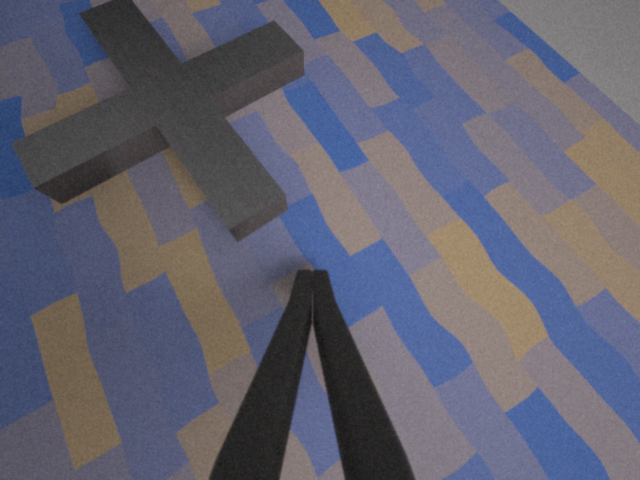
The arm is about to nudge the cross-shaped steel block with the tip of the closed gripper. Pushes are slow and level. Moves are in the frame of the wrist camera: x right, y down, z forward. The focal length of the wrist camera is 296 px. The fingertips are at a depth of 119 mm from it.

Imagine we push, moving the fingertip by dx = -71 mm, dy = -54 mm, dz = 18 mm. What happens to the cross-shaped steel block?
It slides, and turns clockwise by about 20° (seen from above).

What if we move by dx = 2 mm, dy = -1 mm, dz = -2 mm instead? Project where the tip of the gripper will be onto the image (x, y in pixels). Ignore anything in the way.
(317, 282)

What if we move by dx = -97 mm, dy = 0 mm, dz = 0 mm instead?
(71, 283)

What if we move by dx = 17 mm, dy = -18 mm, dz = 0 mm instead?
(353, 239)

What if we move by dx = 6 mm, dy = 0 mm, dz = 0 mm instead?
(328, 283)

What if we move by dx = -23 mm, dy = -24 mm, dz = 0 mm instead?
(255, 223)
